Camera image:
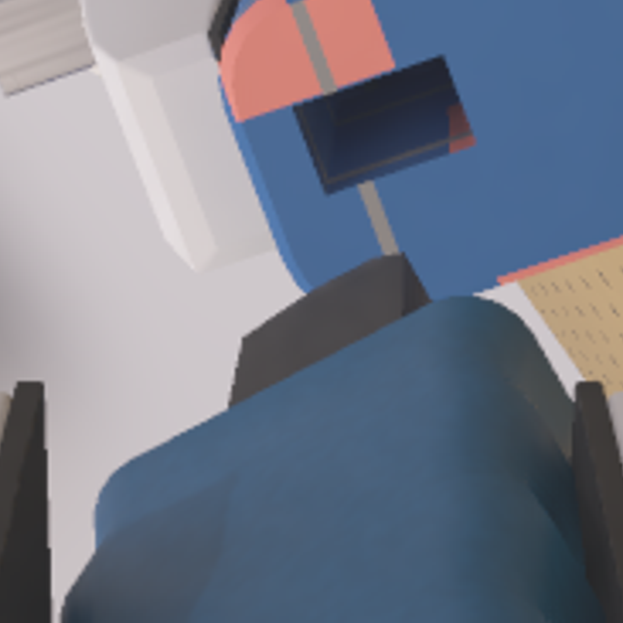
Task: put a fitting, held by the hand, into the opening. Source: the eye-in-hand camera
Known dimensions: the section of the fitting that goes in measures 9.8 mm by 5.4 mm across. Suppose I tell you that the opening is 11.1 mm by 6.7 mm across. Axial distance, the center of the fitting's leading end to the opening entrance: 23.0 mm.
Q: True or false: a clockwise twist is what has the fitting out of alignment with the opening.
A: False

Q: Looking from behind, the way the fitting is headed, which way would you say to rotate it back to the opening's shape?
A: Clockwise.

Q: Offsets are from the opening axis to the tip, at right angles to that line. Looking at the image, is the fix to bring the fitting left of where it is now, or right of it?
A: The fix is to bring it right.

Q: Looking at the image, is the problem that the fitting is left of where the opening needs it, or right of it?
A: It's left of it.

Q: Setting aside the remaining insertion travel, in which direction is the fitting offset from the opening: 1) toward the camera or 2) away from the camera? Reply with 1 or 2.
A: 2

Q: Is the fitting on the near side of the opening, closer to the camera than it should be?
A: No

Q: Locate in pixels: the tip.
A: (352, 290)

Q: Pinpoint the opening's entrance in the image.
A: (384, 125)

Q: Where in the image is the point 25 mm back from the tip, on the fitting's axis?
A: (329, 546)

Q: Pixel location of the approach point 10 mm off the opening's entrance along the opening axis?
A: (380, 180)

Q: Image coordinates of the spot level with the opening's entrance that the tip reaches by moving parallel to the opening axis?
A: (365, 144)

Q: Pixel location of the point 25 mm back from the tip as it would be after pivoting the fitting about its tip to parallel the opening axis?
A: (329, 546)
